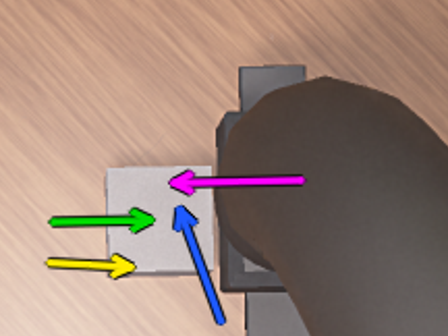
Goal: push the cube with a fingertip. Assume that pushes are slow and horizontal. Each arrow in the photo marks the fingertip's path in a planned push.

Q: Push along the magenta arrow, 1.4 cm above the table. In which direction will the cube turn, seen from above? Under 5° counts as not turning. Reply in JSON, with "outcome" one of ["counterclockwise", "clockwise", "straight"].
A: {"outcome": "counterclockwise"}

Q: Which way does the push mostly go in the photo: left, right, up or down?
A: left

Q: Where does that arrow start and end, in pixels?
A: From (301, 180) to (173, 182)
